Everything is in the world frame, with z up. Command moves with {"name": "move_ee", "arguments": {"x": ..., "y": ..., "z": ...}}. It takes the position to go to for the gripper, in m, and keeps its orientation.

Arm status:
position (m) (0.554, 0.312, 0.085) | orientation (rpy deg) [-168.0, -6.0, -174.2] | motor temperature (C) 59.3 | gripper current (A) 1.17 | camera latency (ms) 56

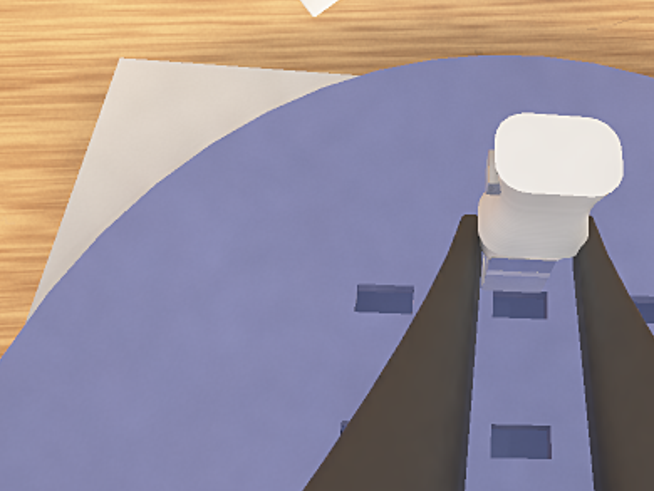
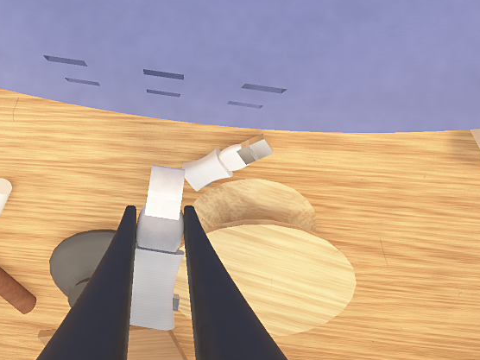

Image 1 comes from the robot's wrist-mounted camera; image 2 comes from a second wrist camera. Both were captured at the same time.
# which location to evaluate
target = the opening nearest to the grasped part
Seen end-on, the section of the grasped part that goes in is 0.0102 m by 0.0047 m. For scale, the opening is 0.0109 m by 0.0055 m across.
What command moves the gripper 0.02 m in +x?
{"name": "move_ee", "arguments": {"x": 0.574, "y": 0.312, "z": 0.085}}
